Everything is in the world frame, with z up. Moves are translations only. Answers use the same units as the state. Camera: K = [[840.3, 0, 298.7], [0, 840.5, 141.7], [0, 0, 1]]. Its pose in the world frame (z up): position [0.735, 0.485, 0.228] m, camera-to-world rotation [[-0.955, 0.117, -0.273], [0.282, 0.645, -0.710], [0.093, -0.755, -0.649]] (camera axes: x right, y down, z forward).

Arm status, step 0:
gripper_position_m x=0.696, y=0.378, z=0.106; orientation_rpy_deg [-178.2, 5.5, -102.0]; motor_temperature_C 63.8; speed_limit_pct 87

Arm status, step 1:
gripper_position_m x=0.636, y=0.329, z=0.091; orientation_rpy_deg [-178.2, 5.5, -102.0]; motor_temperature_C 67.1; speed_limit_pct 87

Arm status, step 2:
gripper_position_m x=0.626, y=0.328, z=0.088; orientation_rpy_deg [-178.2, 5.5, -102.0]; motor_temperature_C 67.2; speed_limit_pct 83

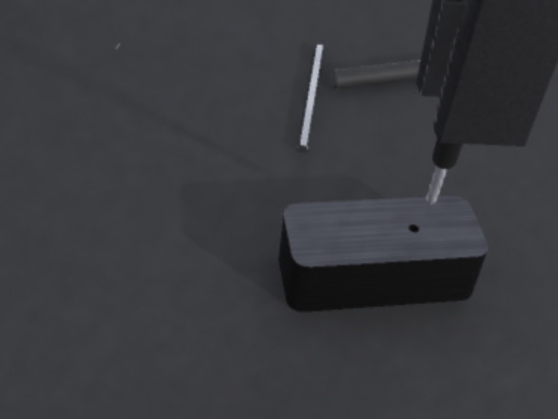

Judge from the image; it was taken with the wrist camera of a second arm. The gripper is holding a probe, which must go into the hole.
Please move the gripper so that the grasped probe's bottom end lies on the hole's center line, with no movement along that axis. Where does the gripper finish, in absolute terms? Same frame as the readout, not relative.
x=0.630, y=0.328, z=0.088
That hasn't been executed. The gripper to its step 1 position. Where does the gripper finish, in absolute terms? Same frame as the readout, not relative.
x=0.636, y=0.329, z=0.091
